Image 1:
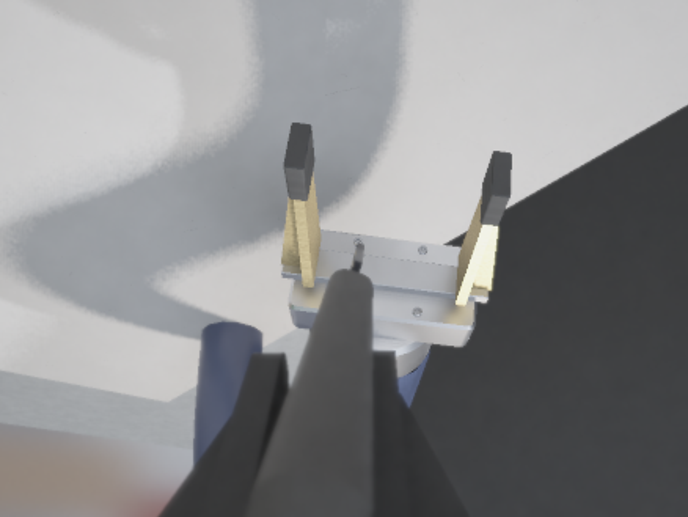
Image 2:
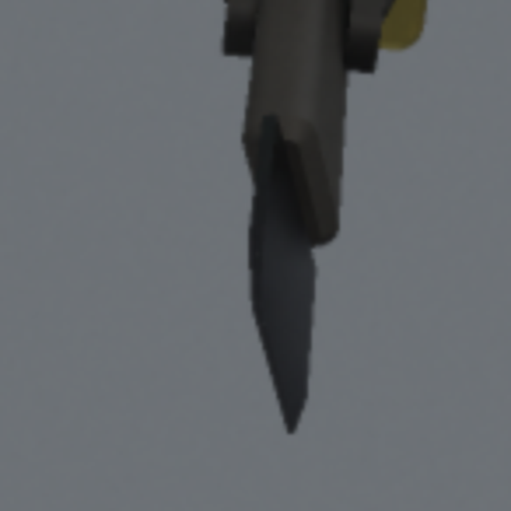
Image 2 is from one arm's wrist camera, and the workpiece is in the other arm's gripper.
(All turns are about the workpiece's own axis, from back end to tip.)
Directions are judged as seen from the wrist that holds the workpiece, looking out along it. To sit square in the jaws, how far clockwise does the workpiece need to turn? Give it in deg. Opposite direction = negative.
-18
